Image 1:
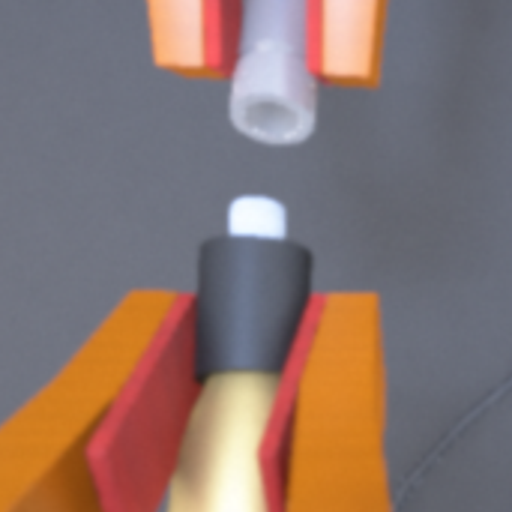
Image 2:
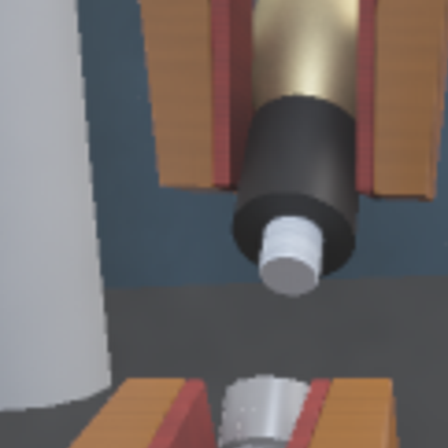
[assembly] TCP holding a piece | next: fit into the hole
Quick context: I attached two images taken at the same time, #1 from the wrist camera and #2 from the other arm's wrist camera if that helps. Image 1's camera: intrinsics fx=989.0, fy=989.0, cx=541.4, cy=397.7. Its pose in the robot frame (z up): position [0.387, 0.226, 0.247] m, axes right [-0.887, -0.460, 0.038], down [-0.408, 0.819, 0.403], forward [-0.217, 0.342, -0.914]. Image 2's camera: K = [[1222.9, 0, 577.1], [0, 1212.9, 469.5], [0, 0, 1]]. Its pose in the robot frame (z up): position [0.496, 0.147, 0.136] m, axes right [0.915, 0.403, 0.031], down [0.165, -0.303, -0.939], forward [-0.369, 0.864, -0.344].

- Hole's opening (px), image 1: (272, 119)
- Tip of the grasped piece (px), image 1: (258, 208)
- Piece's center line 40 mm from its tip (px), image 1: (248, 488)
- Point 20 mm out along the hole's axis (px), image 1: (258, 235)
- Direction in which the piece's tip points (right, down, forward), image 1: [-0.02, -0.98, 0.20]
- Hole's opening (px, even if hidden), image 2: (277, 401)
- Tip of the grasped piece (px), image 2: (288, 276)
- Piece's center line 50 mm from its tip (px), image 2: (322, 28)
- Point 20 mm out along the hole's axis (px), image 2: (293, 262)
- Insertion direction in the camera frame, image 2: [0.00, 0.91, -0.42]
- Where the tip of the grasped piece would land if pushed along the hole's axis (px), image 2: (274, 393)
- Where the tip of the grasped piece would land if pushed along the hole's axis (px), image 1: (269, 111)
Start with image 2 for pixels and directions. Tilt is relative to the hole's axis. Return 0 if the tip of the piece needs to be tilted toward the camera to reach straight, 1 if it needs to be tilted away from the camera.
1
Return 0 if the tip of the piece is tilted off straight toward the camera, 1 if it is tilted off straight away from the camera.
0
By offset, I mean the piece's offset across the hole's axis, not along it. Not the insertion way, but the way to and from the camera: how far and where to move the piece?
1.9 mm farther from the camera
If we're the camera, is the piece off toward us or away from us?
toward us
